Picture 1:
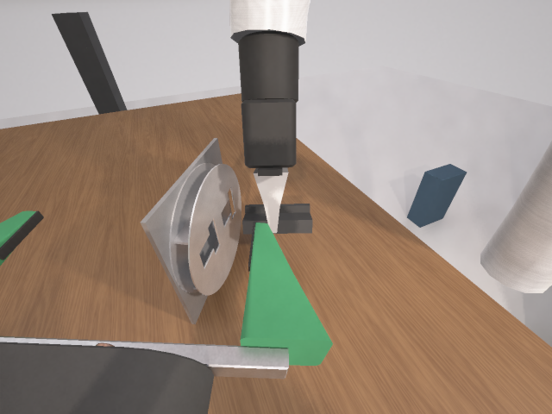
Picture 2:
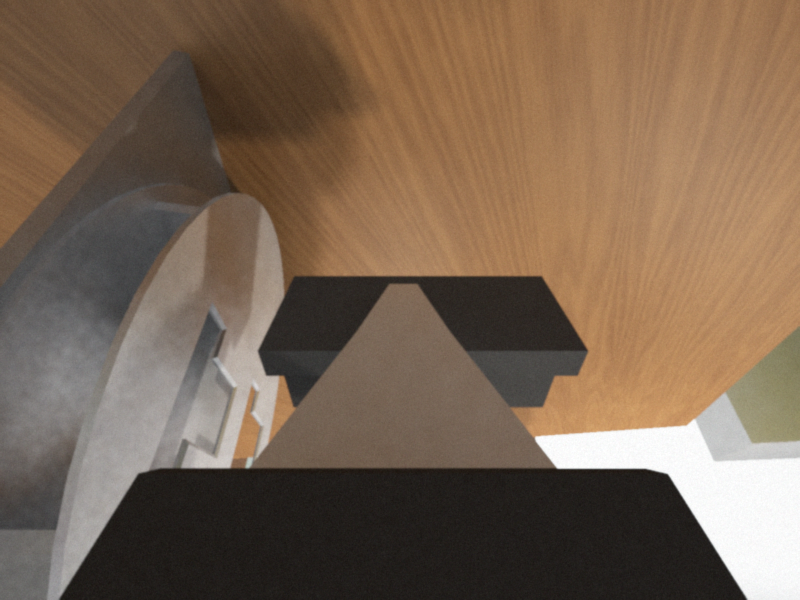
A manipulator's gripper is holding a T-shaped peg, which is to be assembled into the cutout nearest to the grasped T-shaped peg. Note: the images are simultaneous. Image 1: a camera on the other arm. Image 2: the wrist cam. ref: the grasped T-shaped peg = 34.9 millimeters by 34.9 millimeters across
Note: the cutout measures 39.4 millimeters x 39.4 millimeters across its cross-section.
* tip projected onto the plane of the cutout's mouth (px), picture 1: (230, 220)
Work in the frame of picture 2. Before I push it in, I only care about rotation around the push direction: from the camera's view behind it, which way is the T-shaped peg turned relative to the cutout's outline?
Clockwise
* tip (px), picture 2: (290, 351)
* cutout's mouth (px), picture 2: (209, 402)
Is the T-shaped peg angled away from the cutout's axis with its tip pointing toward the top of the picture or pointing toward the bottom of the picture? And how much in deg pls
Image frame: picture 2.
4° down
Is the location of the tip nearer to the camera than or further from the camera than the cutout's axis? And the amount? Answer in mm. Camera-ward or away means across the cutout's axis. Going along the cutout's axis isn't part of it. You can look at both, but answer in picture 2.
6.5 mm further
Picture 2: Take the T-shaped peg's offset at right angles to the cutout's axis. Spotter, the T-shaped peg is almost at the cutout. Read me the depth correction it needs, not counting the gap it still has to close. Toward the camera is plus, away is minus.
+6.5 mm
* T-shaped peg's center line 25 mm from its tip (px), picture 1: (264, 221)
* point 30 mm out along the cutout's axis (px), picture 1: (252, 211)
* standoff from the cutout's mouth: 18.5 mm
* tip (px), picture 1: (244, 222)
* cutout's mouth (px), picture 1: (228, 209)
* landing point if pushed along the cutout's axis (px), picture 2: (228, 346)
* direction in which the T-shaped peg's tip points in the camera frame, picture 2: [-1.00, 0.00, 0.00]
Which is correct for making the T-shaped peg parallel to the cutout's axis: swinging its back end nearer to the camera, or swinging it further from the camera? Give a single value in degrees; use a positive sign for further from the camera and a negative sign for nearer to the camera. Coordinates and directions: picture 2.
10
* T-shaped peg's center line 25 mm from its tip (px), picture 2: (368, 351)
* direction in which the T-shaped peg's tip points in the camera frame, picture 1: [-1.00, 0.02, 0.02]
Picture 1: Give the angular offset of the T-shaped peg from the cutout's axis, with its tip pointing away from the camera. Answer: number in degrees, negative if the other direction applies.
-8
